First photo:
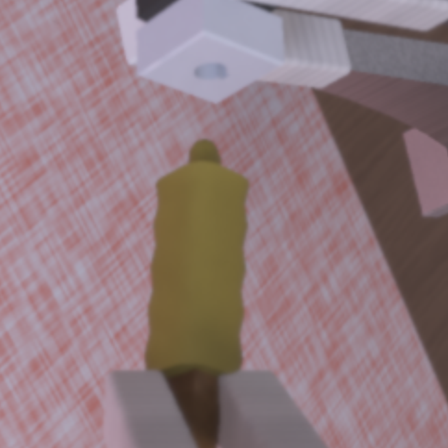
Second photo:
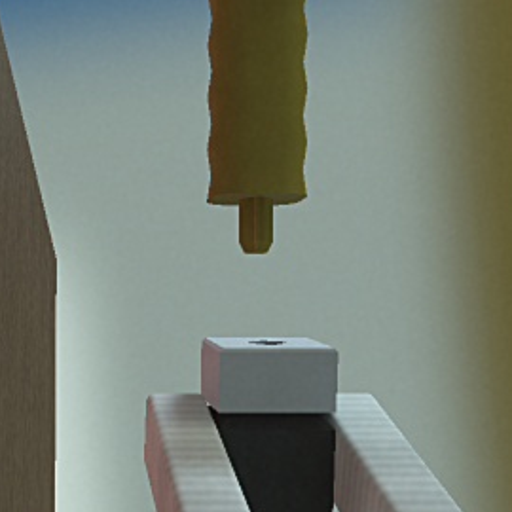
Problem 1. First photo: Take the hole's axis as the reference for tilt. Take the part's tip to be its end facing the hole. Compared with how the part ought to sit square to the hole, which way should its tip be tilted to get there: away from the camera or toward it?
Toward it
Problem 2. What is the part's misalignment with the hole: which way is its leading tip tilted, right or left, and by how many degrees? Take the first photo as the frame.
Right, 5 degrees
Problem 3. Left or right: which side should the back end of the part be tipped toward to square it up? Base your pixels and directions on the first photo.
Right
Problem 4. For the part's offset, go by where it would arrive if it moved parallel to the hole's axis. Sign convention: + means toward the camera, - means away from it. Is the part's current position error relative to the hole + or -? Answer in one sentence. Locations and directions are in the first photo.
The error is -.
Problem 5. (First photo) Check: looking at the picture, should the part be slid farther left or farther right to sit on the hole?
Farther right
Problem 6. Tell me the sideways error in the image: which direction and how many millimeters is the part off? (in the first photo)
Left, 1.2 mm
